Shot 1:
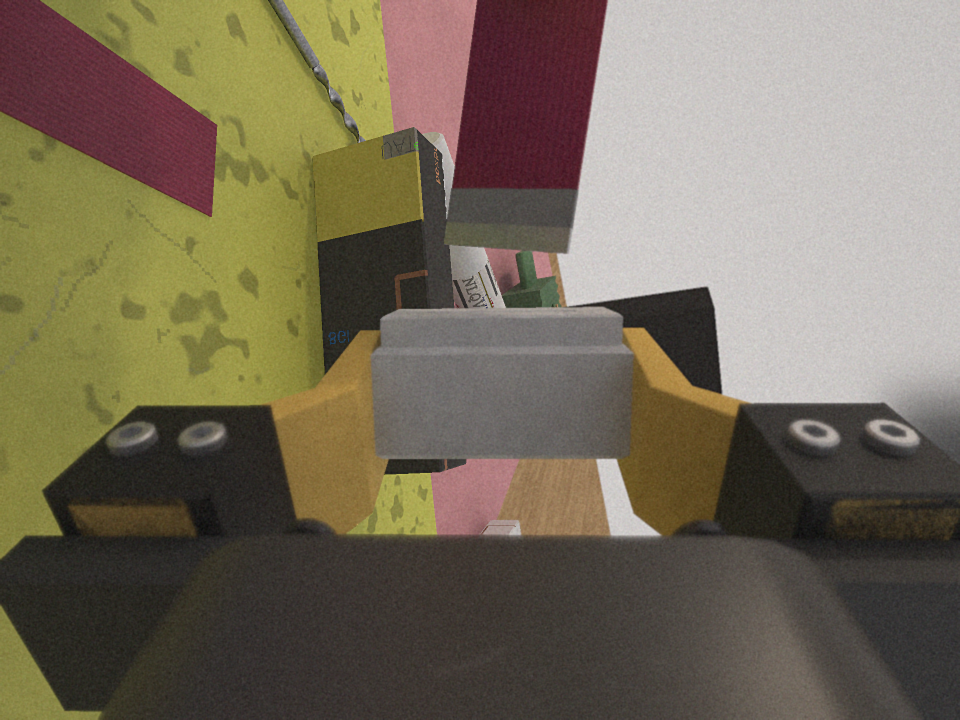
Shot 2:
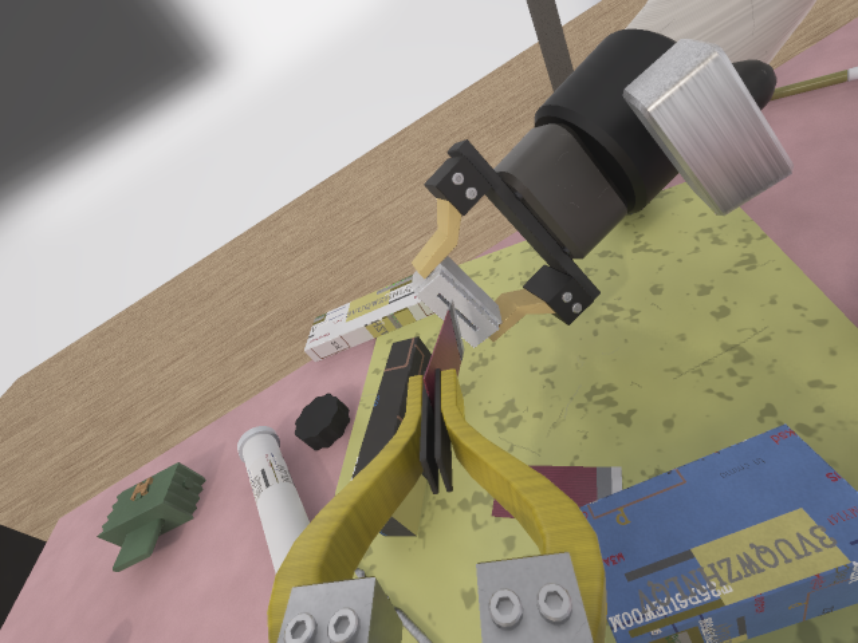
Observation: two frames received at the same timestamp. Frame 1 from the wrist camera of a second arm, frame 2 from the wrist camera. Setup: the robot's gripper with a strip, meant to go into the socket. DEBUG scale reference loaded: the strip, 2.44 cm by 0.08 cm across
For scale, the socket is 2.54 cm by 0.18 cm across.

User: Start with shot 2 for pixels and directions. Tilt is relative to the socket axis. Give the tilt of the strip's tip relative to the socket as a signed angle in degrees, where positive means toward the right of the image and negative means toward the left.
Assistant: +9°

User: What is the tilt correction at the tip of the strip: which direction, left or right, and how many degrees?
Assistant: Left, 9°

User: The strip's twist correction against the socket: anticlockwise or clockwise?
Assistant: The twist correction is anticlockwise.

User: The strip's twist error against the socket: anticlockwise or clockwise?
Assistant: The twist error is clockwise.

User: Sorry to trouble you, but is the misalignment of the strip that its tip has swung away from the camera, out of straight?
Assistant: Yes

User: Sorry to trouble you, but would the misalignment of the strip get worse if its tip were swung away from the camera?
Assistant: Yes
